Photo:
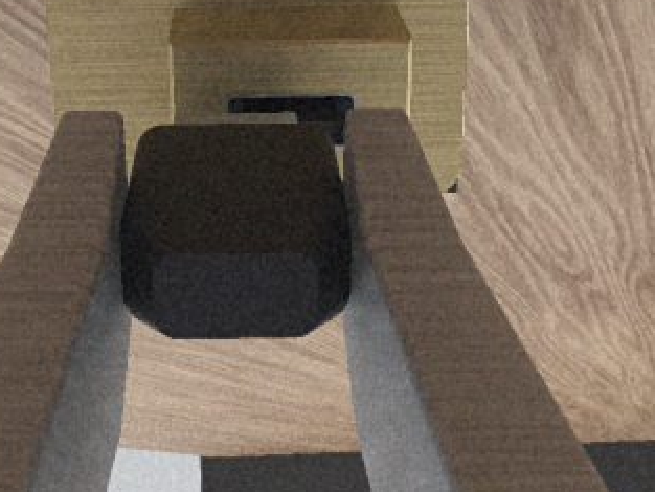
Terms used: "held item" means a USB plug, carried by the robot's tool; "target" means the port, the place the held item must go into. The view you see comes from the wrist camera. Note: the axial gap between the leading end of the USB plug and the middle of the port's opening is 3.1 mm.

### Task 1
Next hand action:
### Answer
Move the USB plug 5.6 mm to the right. Then push it straight in.
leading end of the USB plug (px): (235, 134)
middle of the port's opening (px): (291, 121)
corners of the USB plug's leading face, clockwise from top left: (173, 112), (296, 111), (296, 155), (175, 156)
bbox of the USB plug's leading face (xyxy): [173, 111, 296, 156]
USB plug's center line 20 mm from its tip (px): (235, 206)
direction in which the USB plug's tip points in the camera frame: [-0.03, -0.39, 0.92]
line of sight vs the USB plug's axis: 18 degrees
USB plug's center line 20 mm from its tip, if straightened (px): (236, 206)
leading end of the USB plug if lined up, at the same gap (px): (292, 131)
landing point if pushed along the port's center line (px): (235, 124)
